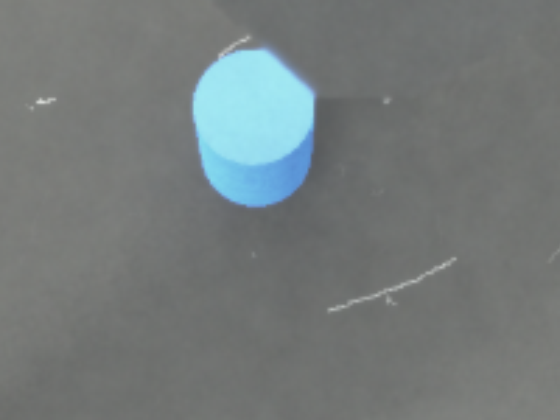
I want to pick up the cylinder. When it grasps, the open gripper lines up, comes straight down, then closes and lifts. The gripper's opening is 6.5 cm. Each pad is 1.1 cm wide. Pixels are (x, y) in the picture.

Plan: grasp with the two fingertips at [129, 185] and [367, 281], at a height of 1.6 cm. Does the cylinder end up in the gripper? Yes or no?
No
